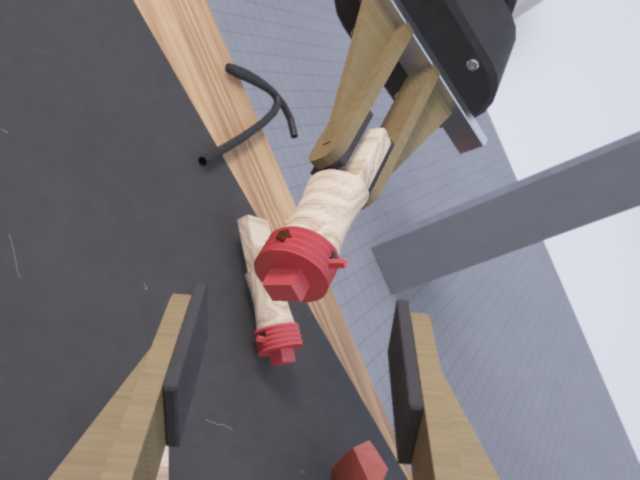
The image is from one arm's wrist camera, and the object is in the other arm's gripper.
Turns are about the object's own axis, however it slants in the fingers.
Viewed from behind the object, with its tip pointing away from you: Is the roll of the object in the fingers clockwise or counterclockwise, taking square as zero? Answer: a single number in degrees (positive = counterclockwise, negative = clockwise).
+15
